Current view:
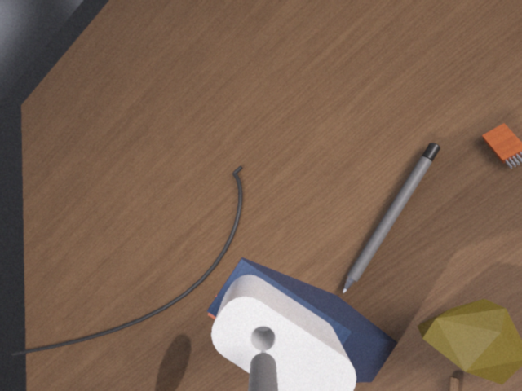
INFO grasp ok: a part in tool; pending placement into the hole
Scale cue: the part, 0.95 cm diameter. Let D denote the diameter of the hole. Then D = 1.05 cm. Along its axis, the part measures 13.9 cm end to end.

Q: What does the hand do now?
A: It's lined up and straight, so guide it straight in.

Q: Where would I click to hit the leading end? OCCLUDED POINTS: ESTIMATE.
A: (263, 350)

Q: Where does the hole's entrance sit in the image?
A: (263, 339)

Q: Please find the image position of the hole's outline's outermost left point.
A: (250, 339)

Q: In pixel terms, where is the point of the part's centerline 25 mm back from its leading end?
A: (263, 382)

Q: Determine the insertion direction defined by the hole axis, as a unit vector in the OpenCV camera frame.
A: [0.00, 0.00, 1.00]

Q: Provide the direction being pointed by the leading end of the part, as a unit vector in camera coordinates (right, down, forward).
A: [0.01, 0.00, 1.00]

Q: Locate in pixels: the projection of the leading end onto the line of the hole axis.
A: (263, 350)

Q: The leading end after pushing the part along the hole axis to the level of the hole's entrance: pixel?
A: (263, 339)
